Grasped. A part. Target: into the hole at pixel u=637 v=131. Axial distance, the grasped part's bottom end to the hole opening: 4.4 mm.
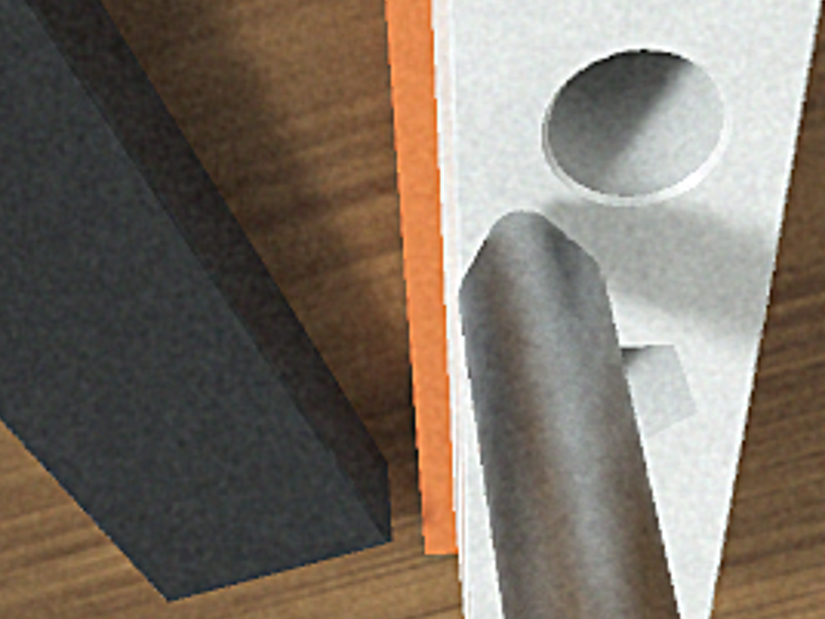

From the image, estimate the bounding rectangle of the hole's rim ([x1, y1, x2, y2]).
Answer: [549, 54, 725, 200]
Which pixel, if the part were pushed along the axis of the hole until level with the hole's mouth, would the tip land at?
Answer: (517, 204)
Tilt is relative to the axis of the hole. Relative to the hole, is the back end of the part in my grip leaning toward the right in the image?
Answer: Yes
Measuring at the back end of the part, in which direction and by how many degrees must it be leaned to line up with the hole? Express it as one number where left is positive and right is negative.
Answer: +2°
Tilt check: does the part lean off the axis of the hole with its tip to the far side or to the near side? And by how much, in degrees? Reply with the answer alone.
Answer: 1 deg to the far side
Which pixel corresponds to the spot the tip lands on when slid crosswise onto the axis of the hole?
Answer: (643, 162)
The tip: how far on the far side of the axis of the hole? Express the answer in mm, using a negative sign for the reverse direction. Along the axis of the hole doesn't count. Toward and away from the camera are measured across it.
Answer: +6.1
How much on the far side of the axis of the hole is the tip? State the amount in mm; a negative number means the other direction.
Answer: +6.1
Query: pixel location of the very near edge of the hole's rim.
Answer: (627, 56)
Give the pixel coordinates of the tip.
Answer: (521, 236)
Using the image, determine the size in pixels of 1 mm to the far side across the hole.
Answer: 8.7
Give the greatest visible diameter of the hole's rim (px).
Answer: 179
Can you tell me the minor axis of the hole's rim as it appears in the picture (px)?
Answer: 143
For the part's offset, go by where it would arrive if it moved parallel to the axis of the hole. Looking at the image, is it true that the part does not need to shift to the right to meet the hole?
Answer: No
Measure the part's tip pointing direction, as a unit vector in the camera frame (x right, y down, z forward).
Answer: [-0.16, -0.80, 0.57]
